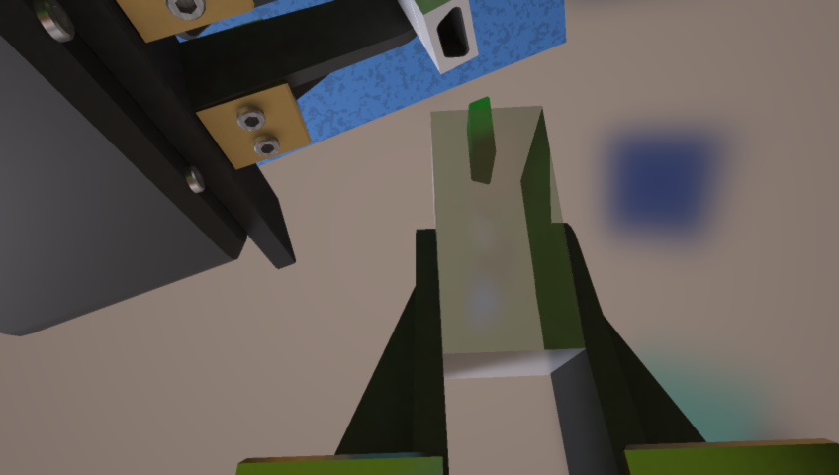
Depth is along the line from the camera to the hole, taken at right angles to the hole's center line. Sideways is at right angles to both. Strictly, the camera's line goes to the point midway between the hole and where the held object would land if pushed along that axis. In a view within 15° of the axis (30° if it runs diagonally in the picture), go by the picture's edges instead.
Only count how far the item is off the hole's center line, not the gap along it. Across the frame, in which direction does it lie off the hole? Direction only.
left
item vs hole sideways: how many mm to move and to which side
3.2 mm, right
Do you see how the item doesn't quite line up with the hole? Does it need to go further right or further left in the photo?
It needs to go further right.
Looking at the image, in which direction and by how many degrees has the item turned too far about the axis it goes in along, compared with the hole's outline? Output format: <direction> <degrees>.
clockwise 12
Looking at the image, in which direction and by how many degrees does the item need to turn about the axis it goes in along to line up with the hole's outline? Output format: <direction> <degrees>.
counterclockwise 12
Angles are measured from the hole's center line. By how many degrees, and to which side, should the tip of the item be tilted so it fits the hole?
19° to the left
